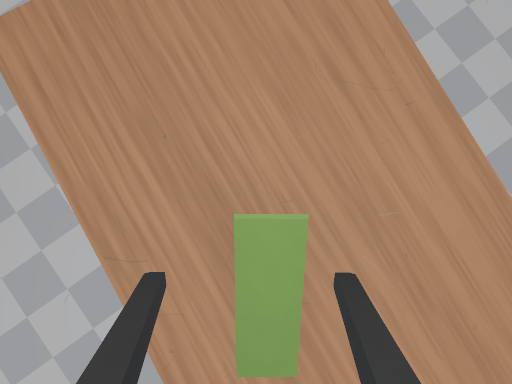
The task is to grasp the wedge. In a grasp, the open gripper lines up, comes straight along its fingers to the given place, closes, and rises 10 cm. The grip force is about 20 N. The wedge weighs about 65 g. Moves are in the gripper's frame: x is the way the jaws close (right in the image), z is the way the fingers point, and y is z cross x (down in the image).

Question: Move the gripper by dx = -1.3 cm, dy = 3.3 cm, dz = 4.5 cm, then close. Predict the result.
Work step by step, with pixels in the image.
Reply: Open fingertips: (164, 275) and (284, 276)
Their height above the table: 1.4 cm
Way in: a finger hits the wedge at (286, 301).
Answer: A finger hits the wedge on the way in.

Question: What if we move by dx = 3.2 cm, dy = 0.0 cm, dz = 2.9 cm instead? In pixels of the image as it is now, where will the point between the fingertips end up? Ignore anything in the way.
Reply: (322, 237)

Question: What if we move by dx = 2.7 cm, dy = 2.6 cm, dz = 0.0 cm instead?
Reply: (317, 331)

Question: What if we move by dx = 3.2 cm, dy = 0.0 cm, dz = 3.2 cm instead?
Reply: (322, 233)

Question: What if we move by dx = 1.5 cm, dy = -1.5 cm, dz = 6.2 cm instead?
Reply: (279, 176)

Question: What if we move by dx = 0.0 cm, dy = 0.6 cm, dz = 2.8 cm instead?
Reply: (250, 249)

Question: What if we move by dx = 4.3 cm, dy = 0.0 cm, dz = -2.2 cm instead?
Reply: (384, 322)

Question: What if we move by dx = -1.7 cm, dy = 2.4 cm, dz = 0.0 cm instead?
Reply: (205, 326)

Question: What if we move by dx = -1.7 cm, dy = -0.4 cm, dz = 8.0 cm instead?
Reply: (220, 182)
